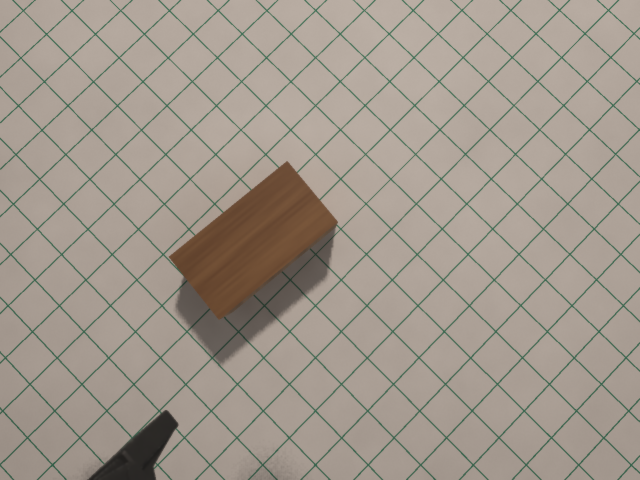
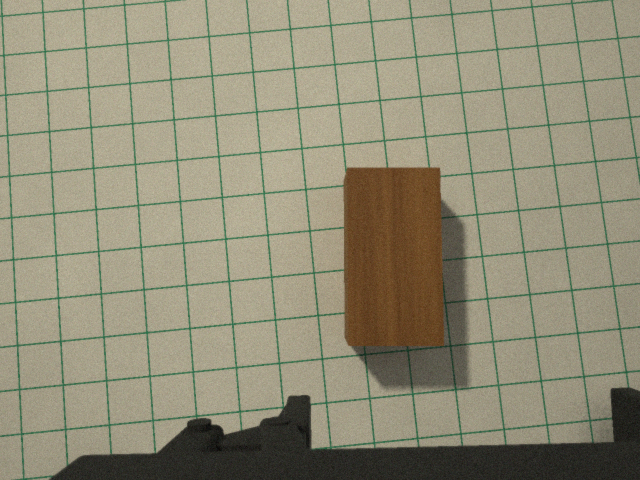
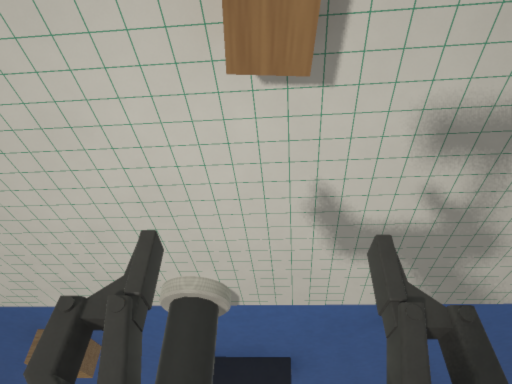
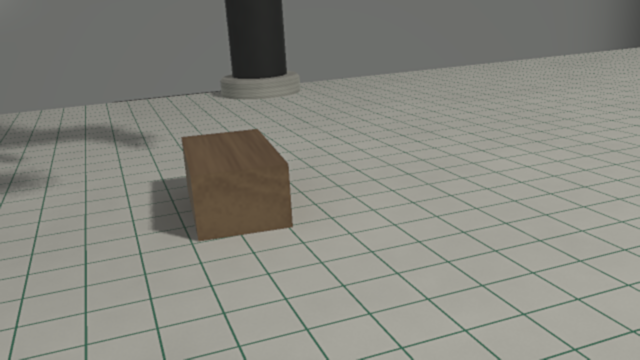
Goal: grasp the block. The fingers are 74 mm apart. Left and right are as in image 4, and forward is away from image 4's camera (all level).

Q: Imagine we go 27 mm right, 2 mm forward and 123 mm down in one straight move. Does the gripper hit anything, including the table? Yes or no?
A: Yes
